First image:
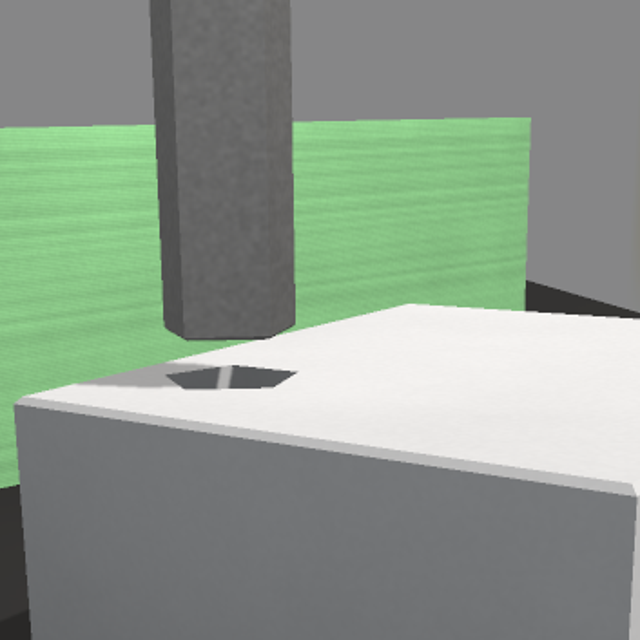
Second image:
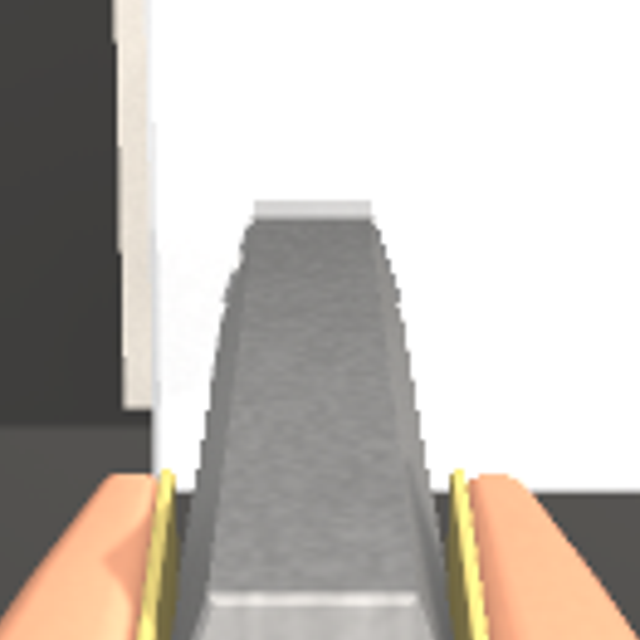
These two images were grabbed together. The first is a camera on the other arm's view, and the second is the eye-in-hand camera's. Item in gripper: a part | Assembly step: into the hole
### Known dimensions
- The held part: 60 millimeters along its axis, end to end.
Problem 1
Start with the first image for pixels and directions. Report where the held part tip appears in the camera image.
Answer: [229, 331]
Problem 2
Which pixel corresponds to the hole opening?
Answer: [230, 377]
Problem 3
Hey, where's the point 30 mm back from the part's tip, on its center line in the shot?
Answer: [220, 32]
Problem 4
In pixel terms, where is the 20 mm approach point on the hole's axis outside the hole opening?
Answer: [224, 186]
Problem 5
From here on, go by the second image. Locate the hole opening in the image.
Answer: [312, 272]
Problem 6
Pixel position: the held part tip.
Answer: [312, 291]
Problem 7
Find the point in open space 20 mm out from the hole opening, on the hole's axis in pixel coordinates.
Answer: [312, 359]
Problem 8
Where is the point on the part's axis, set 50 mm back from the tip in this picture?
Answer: [312, 613]
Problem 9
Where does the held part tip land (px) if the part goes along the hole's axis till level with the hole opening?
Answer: [312, 272]
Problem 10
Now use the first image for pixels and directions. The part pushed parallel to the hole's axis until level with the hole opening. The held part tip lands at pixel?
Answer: [230, 377]
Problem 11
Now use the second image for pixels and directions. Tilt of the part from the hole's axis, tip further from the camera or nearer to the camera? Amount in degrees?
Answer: 0°
